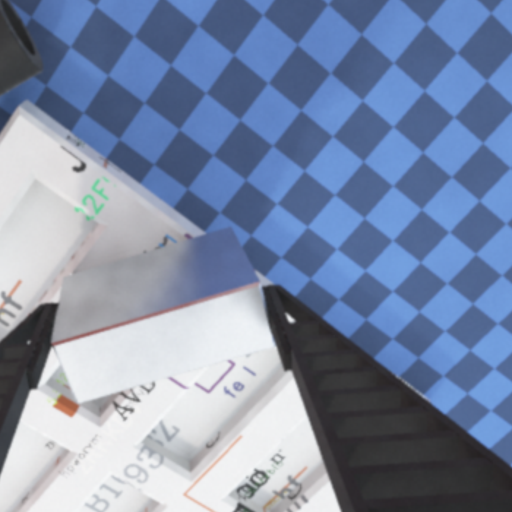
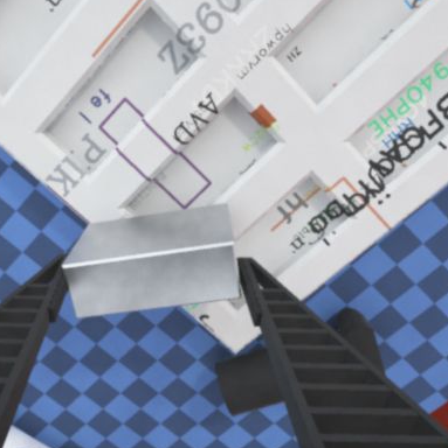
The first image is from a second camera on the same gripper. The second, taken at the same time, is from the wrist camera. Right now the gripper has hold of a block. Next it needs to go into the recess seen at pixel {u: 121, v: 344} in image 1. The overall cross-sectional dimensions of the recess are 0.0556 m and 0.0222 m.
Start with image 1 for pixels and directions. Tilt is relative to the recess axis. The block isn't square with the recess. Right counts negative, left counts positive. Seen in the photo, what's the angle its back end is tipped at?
-2°
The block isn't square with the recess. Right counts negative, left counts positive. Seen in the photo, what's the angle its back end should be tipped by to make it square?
2°
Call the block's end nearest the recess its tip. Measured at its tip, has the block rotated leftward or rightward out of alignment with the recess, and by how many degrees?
Leftward, 2°
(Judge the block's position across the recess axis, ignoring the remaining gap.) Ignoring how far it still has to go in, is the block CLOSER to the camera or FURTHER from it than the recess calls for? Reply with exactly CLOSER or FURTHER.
CLOSER
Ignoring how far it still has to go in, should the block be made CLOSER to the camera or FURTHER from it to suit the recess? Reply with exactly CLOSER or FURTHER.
FURTHER
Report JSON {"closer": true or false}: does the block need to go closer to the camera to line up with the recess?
{"closer": false}
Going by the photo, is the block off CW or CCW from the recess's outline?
It's off 36° CW.
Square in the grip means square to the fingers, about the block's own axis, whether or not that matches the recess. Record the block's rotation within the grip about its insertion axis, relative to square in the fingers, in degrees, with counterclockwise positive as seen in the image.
+11°
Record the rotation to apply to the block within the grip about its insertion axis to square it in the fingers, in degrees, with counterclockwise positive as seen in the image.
-11°
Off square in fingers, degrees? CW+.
-11°
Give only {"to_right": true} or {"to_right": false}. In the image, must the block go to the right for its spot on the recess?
{"to_right": false}
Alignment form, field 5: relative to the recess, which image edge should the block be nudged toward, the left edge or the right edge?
Left edge
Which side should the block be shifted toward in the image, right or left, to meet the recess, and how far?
Left, 10 mm
